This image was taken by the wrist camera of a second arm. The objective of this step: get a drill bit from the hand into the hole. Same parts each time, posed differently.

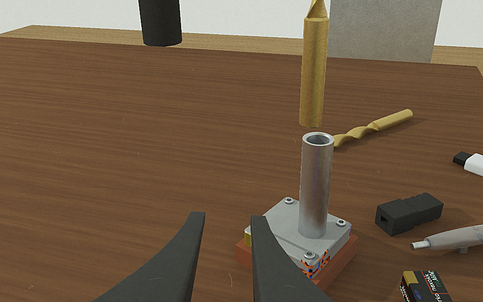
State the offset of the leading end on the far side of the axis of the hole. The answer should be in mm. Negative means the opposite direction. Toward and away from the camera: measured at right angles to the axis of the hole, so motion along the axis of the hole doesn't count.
-1

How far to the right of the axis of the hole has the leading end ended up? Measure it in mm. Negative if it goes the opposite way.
-5

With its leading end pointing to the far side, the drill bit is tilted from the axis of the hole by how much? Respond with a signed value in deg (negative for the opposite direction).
0.0

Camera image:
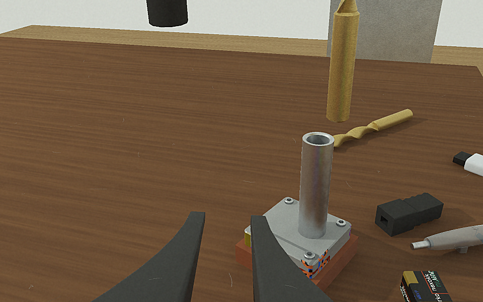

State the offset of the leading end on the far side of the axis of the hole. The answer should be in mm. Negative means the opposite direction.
4

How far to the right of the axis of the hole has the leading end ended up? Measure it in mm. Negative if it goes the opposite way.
9

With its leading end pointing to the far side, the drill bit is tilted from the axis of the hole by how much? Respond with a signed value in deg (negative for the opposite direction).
1.8

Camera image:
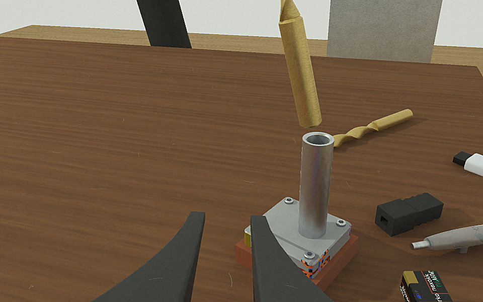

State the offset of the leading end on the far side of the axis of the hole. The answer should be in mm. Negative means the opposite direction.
-1

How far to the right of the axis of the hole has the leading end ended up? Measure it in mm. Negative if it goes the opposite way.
-4

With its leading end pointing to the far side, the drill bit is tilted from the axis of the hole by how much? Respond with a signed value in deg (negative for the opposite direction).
-1.6

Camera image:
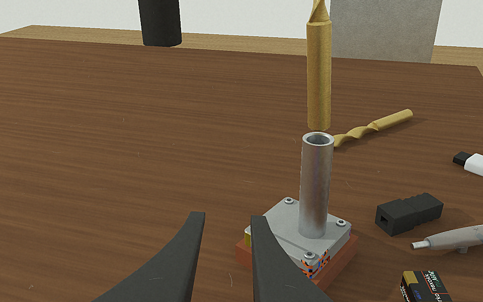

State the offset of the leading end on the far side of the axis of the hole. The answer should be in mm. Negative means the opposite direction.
0

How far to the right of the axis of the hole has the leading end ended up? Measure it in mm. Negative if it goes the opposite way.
0

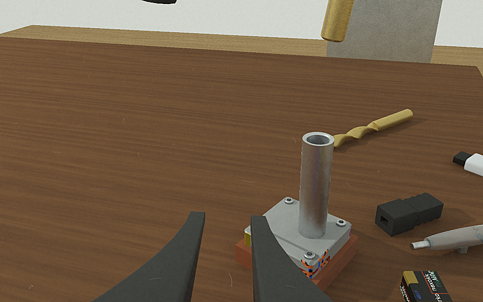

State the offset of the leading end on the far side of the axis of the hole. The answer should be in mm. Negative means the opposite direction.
5

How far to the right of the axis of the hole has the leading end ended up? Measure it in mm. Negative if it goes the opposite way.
3

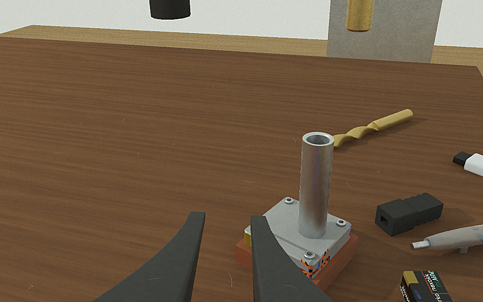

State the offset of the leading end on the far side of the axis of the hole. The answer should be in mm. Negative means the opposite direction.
4

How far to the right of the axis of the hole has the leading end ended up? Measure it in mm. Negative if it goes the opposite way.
15

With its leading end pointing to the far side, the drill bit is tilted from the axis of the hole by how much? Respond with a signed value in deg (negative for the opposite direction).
0.0

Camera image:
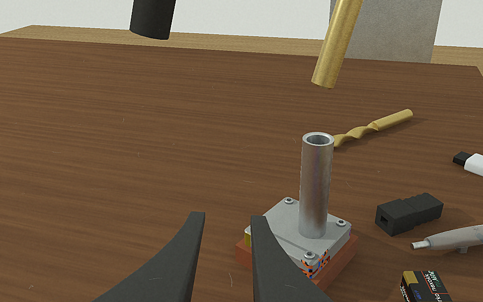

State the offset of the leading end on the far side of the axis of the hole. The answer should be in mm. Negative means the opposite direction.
0

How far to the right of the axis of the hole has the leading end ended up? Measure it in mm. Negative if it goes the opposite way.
0

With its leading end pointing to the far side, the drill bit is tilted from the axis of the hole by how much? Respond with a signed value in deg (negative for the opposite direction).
-8.4

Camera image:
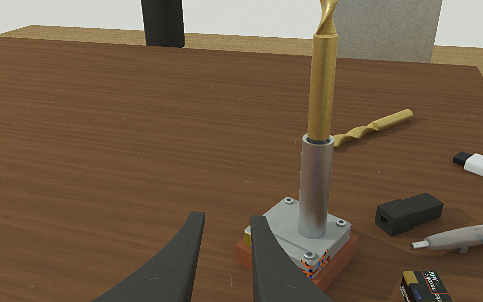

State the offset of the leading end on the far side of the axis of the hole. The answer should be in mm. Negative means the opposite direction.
0

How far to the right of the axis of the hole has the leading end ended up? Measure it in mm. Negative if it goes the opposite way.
0

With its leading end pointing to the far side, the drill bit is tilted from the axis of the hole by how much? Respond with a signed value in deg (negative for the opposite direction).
0.0
